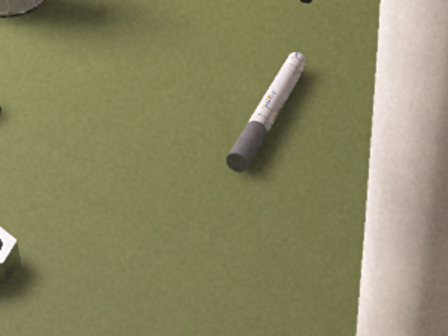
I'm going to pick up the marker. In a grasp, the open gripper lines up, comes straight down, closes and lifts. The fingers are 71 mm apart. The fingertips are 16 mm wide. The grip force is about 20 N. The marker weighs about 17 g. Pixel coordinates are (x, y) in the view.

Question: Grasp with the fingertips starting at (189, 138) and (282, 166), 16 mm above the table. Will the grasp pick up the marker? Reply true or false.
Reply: false
